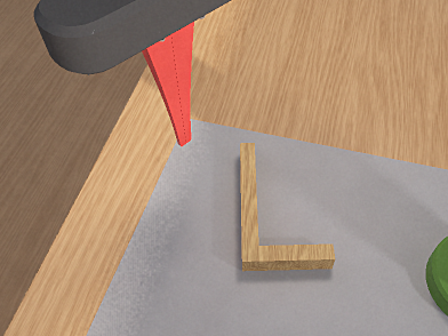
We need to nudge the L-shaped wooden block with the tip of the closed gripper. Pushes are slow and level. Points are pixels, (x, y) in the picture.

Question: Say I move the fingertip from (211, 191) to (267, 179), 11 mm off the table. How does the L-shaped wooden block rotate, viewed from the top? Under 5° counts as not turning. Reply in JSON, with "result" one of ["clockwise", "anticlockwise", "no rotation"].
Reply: {"result": "clockwise"}
